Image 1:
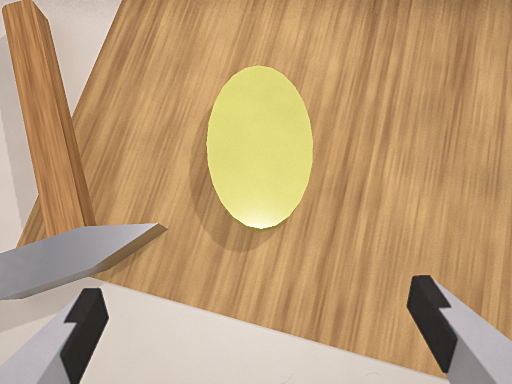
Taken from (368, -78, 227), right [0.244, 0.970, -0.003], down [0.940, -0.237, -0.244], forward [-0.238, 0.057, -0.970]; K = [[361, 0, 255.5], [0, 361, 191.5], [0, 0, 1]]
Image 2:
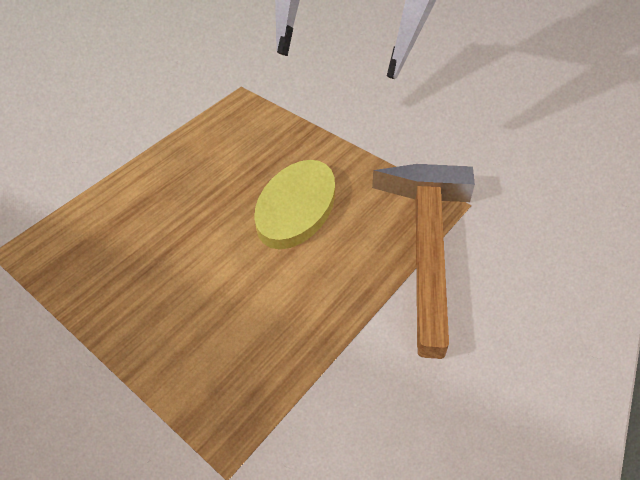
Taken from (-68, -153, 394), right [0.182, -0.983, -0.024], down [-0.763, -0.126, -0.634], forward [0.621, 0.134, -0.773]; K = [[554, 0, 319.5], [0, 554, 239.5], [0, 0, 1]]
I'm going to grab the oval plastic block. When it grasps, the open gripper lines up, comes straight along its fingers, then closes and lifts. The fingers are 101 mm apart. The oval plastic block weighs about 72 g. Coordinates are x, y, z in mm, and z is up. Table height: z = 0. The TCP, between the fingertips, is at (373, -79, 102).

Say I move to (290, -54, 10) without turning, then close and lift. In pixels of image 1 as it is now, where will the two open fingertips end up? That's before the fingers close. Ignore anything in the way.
(183, 154) and (342, 148)

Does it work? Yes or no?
Yes

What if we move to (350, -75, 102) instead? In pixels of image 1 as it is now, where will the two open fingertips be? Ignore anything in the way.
(107, 232) and (396, 221)

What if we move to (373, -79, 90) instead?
(118, 301) and (395, 290)

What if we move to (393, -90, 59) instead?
(125, 351) and (359, 341)

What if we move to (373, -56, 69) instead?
(190, 285) and (427, 276)

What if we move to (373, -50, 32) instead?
(213, 282) and (405, 274)

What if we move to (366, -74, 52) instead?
(157, 279) and (370, 271)

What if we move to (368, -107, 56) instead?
(84, 301) and (305, 292)
